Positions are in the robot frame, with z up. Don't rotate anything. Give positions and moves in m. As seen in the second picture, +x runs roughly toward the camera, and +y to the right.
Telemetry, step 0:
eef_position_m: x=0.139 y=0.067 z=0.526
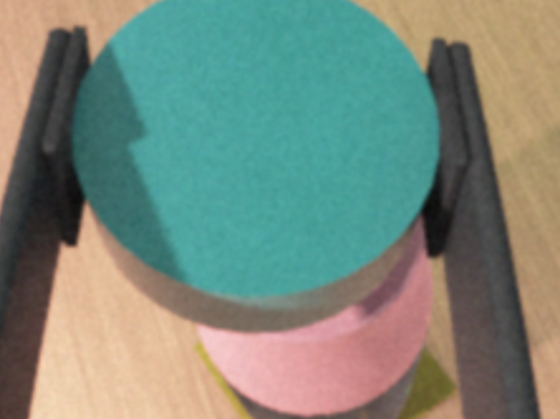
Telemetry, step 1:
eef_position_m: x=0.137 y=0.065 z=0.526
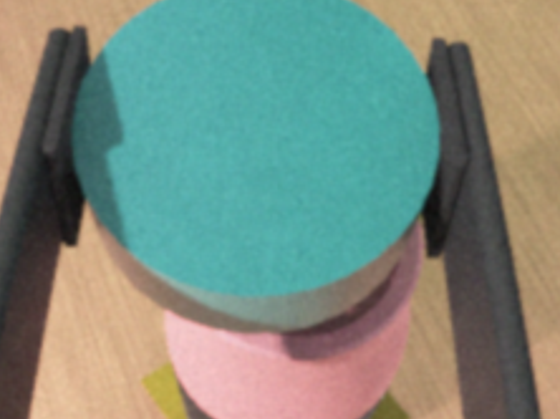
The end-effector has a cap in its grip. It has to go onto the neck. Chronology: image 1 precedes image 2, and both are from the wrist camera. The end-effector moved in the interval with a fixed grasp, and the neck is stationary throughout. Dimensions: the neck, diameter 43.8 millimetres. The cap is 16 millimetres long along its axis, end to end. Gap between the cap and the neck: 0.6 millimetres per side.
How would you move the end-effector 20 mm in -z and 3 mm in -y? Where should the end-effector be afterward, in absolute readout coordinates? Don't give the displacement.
x=0.137 y=0.062 z=0.506
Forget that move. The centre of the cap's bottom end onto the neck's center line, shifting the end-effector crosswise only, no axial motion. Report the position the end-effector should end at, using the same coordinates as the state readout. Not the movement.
x=0.137 y=0.073 z=0.526
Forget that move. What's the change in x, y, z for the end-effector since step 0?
x=-0.002 y=-0.002 z=0.000
